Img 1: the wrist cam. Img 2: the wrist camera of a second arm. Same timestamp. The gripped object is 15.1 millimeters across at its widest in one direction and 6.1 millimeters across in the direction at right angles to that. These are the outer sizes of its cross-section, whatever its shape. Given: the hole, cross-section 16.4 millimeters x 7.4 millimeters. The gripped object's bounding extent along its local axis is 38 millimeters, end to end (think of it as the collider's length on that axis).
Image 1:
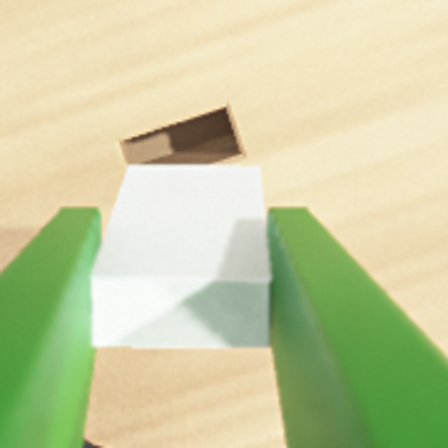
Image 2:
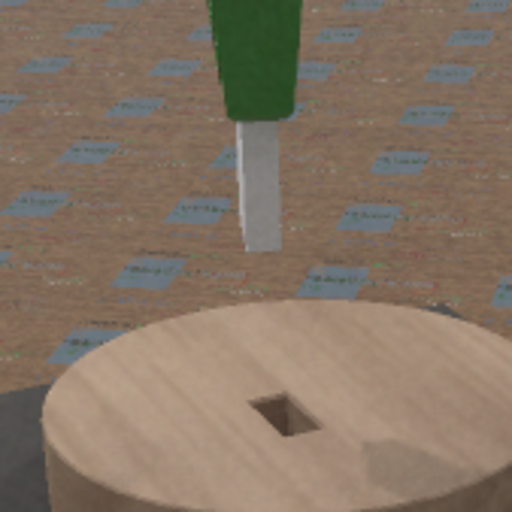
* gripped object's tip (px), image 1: (194, 190)
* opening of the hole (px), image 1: (180, 149)
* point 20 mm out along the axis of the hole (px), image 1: (179, 185)
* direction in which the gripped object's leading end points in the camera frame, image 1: [0.04, -0.15, 0.99]
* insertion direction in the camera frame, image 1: [0.00, -0.15, 0.99]
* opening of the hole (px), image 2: (285, 414)
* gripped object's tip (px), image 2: (260, 236)
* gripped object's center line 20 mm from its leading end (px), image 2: (256, 125)
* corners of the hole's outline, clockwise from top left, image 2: (250, 401), (286, 393), (322, 427), (285, 435)
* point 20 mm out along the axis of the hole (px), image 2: (282, 312)
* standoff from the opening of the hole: 34.0 mm
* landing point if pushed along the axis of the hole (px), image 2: (267, 411)
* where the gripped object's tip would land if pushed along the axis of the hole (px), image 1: (192, 127)

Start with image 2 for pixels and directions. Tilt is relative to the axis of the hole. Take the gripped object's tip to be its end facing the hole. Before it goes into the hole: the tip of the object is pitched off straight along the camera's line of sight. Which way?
Away from the lens

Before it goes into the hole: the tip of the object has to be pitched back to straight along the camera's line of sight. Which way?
Toward the lens

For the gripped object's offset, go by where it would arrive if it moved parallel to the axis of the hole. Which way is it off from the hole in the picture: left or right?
Left

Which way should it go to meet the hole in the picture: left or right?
Right

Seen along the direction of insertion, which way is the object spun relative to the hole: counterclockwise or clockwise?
It's spun clockwise.

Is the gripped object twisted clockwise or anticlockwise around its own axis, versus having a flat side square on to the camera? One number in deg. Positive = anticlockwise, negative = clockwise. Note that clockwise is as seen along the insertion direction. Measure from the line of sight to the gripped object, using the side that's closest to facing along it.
+3.7

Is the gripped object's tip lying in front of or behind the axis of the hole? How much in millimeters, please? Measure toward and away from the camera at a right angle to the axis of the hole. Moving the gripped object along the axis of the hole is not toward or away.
behind, 1.5 mm

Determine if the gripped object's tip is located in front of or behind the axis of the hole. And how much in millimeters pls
behind, 1.5 mm
